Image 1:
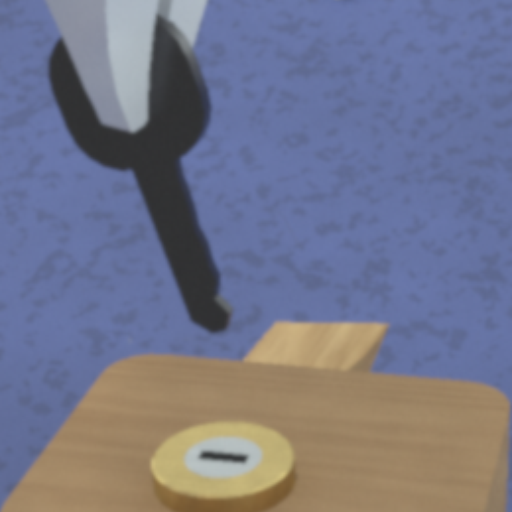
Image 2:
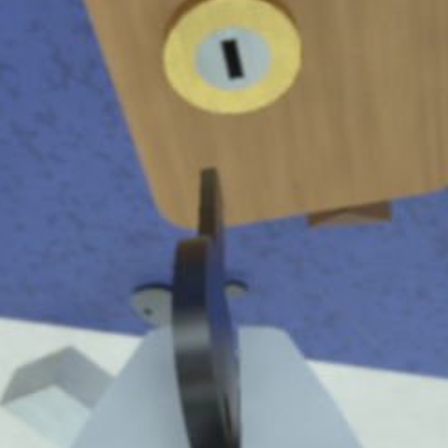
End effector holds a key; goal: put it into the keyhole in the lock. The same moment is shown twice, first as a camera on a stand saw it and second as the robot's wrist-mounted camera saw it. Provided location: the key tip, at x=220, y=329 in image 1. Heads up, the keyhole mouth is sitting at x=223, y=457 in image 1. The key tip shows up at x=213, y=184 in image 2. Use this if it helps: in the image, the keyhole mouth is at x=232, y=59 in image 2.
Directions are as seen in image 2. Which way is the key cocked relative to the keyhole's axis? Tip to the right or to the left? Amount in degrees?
0.9 degrees right
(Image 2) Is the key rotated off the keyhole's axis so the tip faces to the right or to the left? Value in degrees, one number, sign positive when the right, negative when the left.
0.9
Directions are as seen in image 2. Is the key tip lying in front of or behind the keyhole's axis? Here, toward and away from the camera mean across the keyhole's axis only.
behind
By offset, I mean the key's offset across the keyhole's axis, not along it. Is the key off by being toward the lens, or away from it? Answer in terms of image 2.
Away from the lens, 3.8 mm.
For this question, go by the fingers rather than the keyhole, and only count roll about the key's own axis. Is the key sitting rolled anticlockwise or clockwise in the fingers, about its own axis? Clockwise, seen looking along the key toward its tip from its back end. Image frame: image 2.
anticlockwise
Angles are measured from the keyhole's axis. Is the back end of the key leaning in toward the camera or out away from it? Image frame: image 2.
toward
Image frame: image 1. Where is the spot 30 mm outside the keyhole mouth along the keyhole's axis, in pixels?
x=213, y=315
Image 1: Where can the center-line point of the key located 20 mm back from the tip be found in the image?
x=181, y=225
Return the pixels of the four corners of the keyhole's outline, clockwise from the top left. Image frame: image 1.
x=202, y=450, x=249, y=455, x=245, y=463, x=197, y=459
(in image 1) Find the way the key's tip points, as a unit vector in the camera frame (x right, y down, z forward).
[0.28, 0.87, 0.40]
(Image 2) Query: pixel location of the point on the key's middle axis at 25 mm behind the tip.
x=212, y=267
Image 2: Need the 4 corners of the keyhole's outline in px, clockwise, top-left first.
x=219, y=40, x=236, y=37, x=244, y=77, x=229, y=80
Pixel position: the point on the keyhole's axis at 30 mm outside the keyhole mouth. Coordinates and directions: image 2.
x=242, y=163
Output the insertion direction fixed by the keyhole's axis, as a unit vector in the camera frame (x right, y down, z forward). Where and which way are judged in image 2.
[-0.04, -0.59, 0.81]
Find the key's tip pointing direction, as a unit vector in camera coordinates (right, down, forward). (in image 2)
[0.00, -0.32, 0.95]
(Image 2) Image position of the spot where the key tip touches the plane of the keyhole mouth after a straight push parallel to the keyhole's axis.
x=208, y=77
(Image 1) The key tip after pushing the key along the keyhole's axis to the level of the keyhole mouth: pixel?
x=230, y=473
